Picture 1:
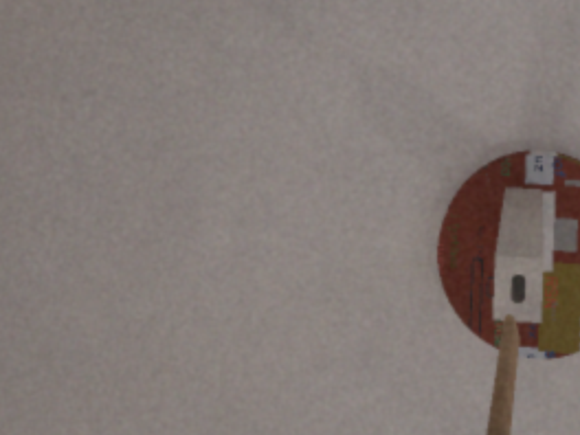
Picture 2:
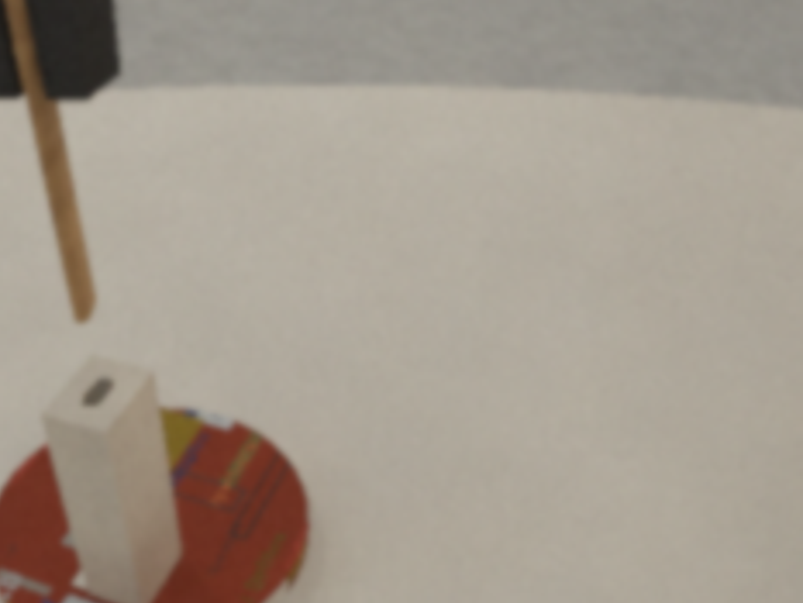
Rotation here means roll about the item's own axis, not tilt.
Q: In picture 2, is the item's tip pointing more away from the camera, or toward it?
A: away
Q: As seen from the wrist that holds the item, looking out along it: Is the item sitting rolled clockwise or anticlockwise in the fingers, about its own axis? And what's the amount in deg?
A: 14° anticlockwise
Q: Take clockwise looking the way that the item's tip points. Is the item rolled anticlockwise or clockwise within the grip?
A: anticlockwise
